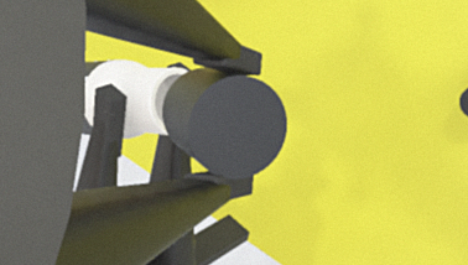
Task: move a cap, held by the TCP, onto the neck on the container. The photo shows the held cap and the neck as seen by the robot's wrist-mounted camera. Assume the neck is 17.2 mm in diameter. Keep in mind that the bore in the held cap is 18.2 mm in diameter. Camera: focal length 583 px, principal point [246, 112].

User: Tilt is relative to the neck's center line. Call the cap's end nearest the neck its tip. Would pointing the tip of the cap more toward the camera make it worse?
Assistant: No

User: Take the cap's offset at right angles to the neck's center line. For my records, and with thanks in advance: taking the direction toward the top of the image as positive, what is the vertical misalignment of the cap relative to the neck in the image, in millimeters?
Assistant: -2.0 mm

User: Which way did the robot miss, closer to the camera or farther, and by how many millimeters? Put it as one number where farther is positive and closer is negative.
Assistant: -1.5 mm

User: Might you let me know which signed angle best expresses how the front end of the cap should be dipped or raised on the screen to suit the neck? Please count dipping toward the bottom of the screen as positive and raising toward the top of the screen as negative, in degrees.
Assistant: +7°

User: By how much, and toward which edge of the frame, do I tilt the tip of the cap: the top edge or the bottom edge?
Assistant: 7° toward the bottom edge

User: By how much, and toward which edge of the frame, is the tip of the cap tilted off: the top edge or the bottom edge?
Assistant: 7° toward the top edge
